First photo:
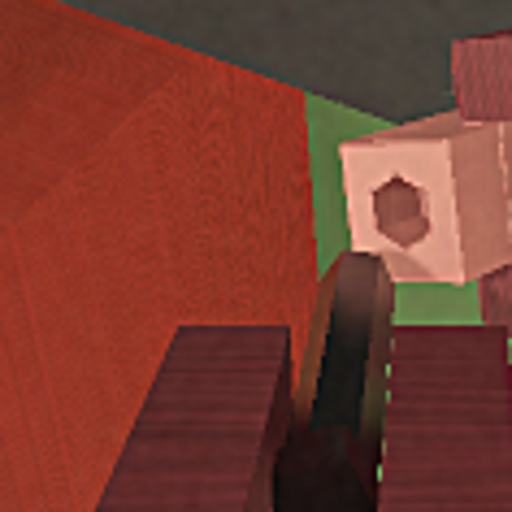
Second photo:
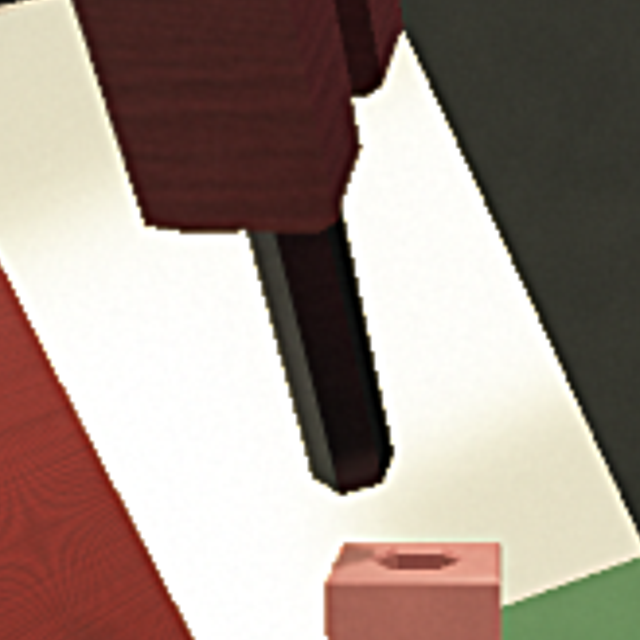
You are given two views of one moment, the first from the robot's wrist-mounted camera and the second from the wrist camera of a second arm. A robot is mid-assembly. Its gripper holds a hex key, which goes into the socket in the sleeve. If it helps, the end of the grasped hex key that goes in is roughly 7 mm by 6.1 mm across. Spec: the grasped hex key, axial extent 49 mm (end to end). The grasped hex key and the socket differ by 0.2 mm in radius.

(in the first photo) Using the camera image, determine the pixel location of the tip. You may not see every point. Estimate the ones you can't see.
[358, 281]

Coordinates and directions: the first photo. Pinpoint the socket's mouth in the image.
[398, 212]

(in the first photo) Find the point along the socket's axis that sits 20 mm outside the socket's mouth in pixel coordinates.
[268, 260]

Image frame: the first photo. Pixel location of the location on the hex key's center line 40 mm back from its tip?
[331, 459]

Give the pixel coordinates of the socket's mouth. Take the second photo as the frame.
[417, 558]

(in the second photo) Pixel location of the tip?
[354, 469]

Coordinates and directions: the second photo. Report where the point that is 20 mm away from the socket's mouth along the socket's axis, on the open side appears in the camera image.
[413, 310]

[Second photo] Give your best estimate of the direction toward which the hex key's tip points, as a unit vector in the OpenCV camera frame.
[0.10, 0.70, 0.70]

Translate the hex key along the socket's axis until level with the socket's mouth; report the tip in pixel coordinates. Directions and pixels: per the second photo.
[356, 557]

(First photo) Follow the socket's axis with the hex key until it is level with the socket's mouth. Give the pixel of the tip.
[402, 263]

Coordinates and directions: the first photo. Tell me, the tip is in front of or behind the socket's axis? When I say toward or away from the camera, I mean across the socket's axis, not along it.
behind

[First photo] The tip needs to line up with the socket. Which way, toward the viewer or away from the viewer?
toward

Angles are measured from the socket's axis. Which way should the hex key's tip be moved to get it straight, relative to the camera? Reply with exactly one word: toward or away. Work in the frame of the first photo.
toward

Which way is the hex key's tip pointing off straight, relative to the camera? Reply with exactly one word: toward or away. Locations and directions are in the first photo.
away

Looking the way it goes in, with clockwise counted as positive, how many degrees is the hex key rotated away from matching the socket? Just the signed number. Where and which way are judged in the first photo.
-15

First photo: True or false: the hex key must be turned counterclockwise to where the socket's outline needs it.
False

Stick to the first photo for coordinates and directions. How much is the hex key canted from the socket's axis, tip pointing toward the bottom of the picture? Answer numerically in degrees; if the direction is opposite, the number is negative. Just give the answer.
-15

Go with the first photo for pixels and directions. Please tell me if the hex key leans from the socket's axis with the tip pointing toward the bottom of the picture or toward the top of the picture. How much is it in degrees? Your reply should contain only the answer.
up, 15°

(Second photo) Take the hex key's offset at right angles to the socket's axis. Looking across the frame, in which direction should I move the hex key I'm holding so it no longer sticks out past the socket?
To the right.
